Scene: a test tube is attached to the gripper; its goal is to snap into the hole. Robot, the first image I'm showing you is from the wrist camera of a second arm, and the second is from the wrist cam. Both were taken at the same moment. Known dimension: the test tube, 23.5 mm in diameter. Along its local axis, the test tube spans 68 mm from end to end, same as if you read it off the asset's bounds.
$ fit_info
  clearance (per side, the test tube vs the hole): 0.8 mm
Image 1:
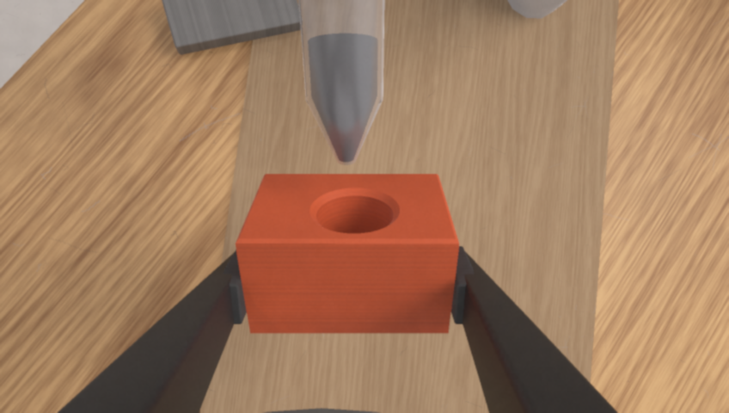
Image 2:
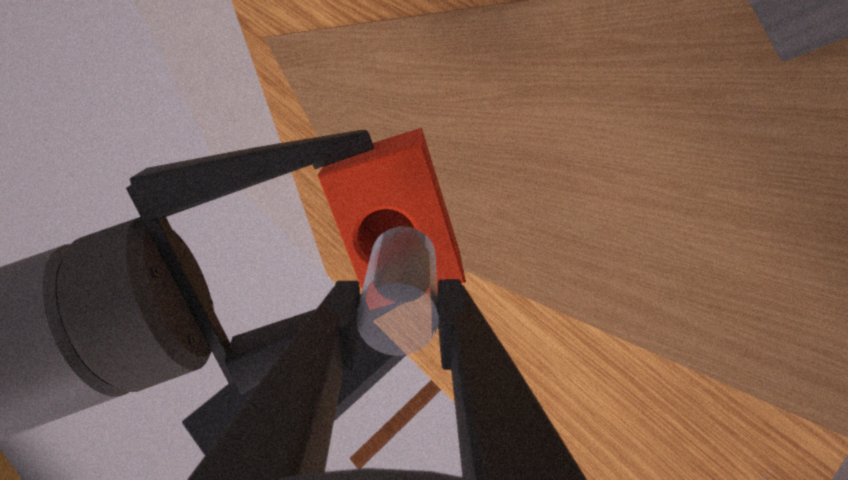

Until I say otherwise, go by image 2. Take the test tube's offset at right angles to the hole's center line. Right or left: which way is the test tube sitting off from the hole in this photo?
right
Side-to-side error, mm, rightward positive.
7.8 mm
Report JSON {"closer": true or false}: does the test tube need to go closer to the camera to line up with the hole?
{"closer": false}
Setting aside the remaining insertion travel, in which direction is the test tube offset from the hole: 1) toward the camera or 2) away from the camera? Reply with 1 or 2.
1
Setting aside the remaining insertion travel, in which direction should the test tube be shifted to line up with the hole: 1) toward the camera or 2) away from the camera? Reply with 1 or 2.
2
